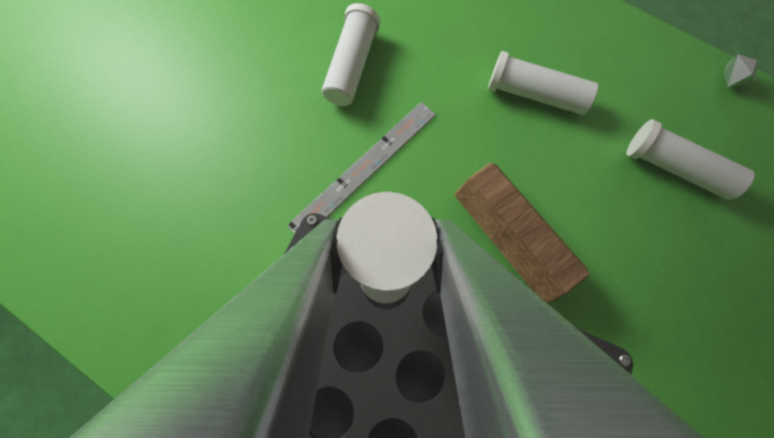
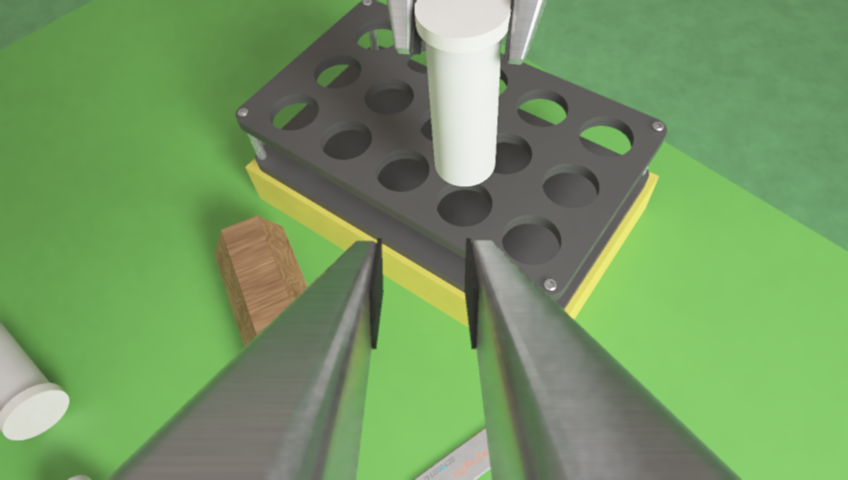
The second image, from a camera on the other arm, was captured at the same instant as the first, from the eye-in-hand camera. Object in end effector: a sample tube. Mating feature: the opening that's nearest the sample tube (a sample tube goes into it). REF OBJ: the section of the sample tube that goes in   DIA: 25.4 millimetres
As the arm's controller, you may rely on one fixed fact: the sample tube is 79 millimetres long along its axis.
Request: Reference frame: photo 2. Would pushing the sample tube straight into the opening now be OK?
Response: Yes. It's lined up and straight, so slide it straight in.
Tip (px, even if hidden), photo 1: (385, 276)
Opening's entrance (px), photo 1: (386, 284)
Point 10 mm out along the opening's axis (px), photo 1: (386, 282)
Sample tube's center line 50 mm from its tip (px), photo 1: (386, 257)
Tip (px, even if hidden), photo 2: (464, 163)
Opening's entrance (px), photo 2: (464, 203)
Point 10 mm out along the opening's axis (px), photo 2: (464, 190)
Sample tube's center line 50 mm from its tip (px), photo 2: (463, 74)
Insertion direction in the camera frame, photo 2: [0.06, 0.53, 0.84]
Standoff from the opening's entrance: 29.4 mm
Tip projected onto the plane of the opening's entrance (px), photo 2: (465, 203)
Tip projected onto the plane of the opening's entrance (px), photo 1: (385, 284)
